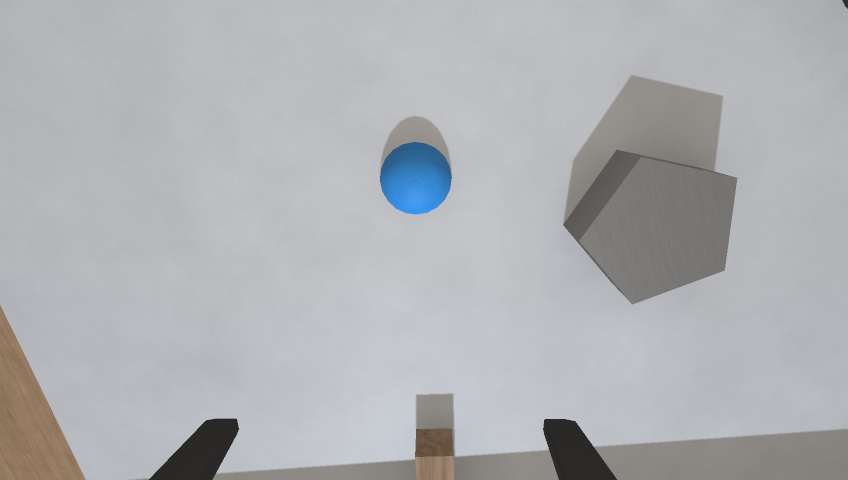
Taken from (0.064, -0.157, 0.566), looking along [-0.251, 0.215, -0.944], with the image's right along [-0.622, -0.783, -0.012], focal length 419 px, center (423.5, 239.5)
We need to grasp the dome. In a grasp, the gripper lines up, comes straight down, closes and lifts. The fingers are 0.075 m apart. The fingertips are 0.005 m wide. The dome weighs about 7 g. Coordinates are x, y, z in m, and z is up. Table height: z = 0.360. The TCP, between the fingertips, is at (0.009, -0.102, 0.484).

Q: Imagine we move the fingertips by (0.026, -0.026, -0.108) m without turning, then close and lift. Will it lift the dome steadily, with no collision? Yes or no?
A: No

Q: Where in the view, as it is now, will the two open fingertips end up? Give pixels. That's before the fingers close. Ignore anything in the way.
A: (336, 186) and (499, 185)

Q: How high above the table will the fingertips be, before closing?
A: 0.016 m

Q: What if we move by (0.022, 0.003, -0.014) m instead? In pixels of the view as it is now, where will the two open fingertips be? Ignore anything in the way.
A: (191, 338) and (474, 338)

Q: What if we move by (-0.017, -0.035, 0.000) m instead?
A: (389, 397) and (706, 398)

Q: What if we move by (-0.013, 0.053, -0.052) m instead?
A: (226, 413) and (414, 413)
